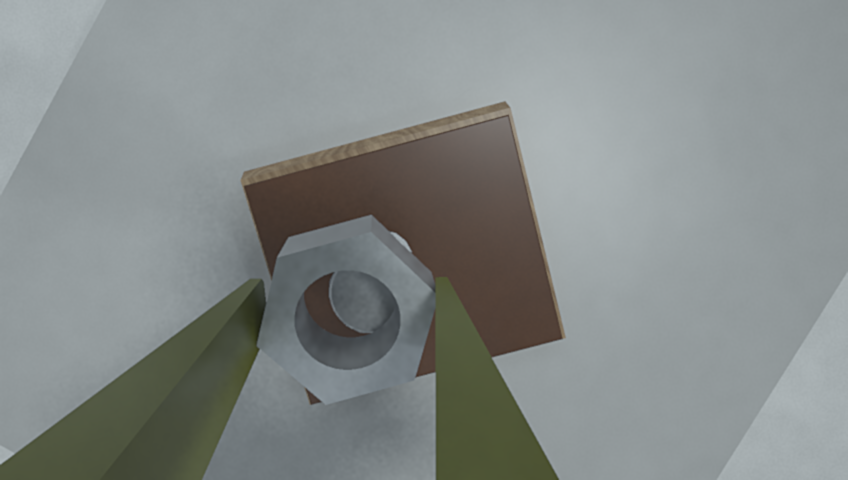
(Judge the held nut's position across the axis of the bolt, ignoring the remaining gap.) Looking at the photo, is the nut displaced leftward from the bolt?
Yes
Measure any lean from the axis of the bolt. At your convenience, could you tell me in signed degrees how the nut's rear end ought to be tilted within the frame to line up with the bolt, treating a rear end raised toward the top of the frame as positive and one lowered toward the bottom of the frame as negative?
+5°
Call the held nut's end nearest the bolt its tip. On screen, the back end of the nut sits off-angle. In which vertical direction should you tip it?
Up
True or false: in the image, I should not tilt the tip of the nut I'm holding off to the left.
True
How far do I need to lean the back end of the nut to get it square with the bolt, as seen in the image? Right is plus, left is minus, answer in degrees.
-3°
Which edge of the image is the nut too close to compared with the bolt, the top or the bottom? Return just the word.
top
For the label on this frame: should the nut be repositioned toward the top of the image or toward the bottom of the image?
Bottom
